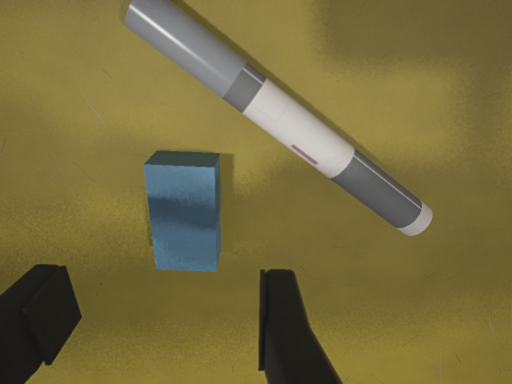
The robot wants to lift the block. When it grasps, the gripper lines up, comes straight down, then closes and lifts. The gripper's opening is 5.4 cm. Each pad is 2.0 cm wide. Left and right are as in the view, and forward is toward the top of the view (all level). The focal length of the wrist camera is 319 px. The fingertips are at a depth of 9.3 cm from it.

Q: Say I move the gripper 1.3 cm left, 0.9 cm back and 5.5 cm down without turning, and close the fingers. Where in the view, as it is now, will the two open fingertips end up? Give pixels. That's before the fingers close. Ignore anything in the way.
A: (116, 220) and (233, 222)

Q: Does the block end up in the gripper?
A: Yes.
